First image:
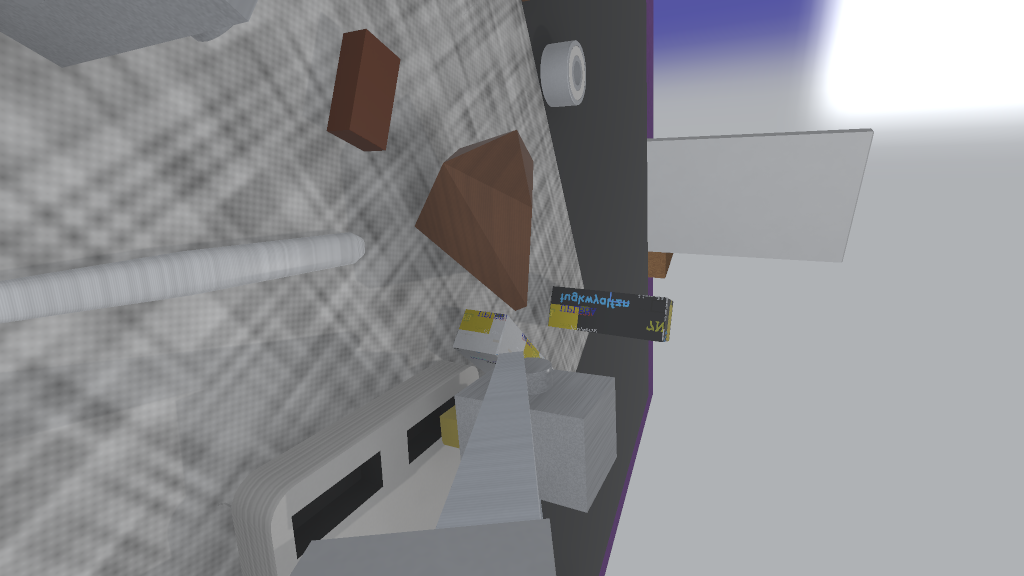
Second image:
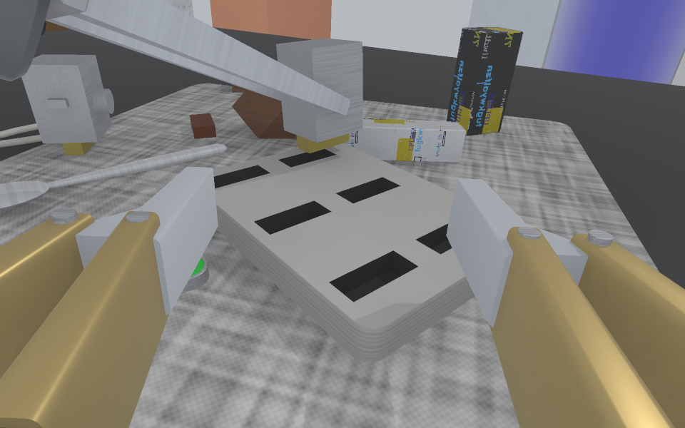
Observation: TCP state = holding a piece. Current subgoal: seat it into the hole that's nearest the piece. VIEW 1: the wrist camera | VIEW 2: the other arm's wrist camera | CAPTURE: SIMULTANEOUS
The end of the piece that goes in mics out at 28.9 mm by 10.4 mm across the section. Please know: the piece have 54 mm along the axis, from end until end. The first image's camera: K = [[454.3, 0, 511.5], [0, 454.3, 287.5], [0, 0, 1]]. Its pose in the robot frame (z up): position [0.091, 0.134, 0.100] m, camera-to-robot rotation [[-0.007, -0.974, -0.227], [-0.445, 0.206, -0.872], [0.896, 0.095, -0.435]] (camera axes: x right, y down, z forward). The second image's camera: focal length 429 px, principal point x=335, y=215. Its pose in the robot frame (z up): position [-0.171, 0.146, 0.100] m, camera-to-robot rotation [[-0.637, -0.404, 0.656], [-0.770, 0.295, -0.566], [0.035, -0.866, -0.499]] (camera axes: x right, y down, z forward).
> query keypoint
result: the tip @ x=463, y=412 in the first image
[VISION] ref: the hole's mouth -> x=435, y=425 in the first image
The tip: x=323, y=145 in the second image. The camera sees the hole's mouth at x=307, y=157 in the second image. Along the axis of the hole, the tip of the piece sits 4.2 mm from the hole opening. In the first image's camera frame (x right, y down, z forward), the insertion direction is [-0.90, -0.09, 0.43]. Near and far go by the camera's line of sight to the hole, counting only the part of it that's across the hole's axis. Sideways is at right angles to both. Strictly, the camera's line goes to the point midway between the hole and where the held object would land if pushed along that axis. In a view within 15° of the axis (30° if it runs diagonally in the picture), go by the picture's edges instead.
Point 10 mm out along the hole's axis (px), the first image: x=459, y=432
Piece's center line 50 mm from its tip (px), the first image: x=591, y=437
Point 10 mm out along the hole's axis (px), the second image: x=307, y=139
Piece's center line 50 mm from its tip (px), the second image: x=319, y=50
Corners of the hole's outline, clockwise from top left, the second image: x=277, y=159, x=322, y=147, x=336, y=154, x=290, y=167
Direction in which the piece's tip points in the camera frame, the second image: [0.03, 0.88, 0.47]
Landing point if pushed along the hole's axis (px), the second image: x=323, y=152
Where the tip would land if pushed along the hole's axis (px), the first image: x=453, y=409
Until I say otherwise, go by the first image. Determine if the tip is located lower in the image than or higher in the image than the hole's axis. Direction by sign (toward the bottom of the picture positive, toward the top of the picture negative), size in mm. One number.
-7.0
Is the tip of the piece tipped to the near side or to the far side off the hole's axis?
Far side
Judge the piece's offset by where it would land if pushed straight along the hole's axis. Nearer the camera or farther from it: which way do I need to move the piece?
Nearer the camera.
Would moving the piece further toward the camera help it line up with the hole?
Yes
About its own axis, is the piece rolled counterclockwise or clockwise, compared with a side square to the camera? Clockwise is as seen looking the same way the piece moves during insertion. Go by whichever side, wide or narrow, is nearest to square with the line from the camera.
Counterclockwise
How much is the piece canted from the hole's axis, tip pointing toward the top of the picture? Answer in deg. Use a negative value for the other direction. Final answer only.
-2
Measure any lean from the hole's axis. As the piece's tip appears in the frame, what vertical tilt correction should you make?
Tip tilted up
